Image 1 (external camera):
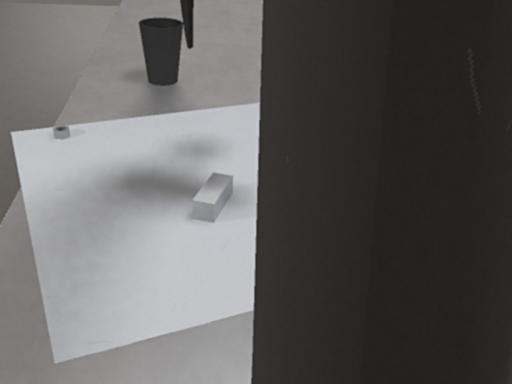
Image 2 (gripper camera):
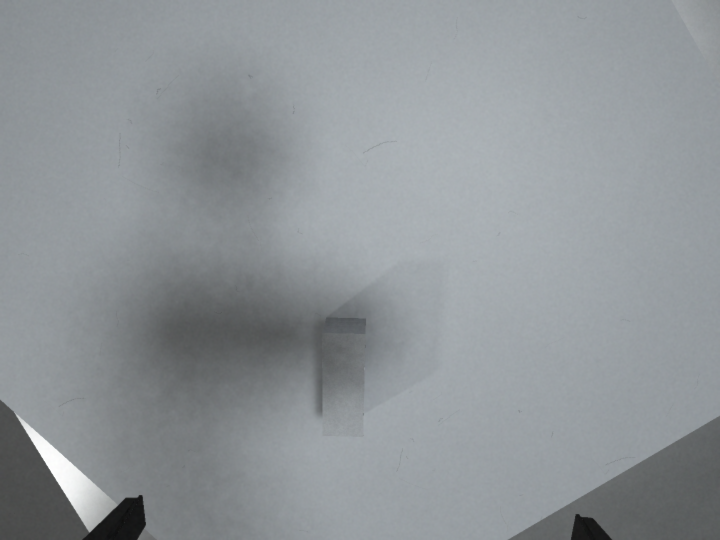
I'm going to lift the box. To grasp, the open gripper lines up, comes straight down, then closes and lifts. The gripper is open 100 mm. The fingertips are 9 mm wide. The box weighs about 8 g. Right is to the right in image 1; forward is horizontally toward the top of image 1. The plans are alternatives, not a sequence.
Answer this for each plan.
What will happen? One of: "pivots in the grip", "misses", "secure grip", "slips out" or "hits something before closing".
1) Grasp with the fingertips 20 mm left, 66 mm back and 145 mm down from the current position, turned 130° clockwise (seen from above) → slips out
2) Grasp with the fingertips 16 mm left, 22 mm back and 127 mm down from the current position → misses
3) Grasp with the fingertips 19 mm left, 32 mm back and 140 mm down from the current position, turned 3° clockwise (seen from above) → secure grip
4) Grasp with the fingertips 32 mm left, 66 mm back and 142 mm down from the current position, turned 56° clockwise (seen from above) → slips out
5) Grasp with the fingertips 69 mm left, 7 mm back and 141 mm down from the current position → hits something before closing
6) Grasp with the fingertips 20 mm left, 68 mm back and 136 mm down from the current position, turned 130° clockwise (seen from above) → slips out
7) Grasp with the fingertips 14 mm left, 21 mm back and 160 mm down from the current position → hits something before closing
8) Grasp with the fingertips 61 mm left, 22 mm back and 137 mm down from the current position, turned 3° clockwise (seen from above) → hits something before closing
